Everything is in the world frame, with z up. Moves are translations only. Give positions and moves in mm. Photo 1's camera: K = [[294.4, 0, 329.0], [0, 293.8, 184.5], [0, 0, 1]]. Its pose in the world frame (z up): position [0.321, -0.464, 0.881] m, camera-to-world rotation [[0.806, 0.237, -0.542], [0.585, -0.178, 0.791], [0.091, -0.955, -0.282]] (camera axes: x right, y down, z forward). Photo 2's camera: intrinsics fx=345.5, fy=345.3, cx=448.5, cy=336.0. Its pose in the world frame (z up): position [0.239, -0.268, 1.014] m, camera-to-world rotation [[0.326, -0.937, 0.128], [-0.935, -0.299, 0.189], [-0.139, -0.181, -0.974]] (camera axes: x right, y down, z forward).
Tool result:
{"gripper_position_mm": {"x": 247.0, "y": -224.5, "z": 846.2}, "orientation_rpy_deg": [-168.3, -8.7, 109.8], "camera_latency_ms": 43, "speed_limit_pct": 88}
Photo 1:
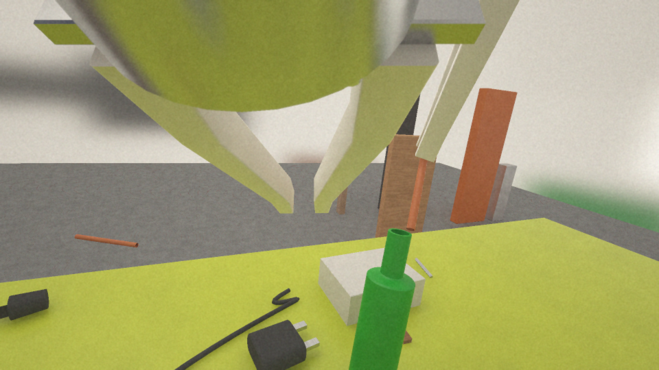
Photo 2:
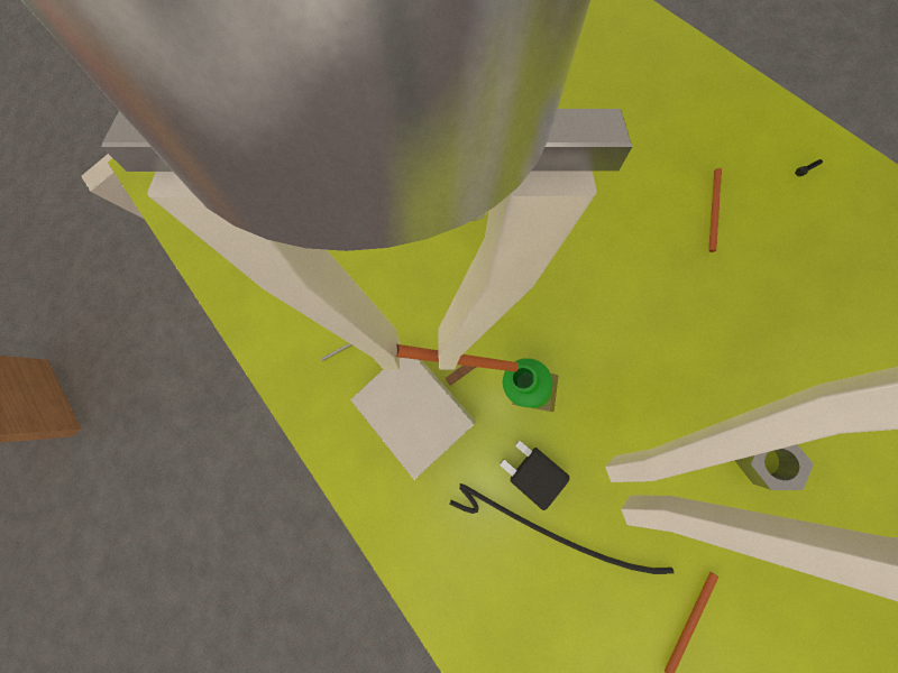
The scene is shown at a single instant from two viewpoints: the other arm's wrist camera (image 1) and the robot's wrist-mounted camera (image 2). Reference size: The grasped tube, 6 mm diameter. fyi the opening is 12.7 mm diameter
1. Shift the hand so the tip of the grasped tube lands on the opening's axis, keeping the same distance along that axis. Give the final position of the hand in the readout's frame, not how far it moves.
{"x": 242.1, "y": -231.1, "z": 847.0}
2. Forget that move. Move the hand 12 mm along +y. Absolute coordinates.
{"x": 247.0, "y": -212.5, "z": 846.2}
